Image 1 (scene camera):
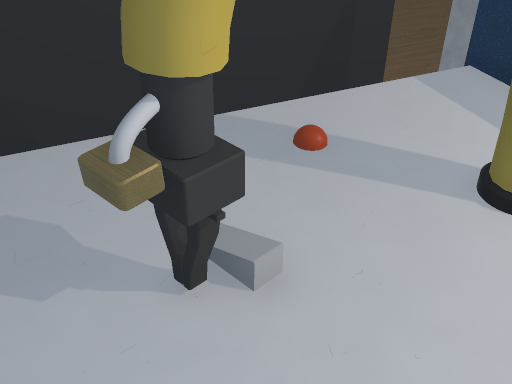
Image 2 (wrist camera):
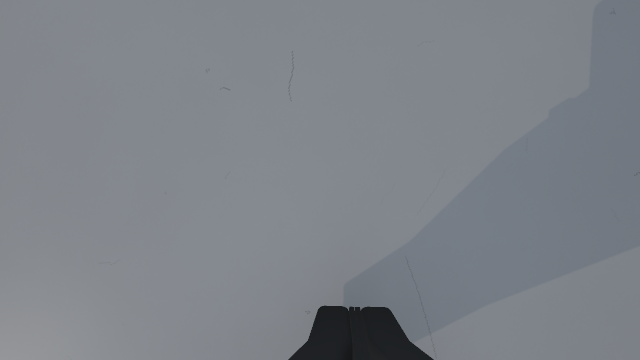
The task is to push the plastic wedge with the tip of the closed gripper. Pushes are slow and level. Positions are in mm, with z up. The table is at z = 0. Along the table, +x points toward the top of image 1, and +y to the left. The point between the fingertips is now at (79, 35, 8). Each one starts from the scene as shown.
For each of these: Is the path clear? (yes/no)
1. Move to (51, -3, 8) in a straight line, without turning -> yes
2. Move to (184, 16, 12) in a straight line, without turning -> no
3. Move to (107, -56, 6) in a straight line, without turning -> no
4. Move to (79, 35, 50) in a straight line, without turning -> yes
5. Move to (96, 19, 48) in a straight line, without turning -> yes
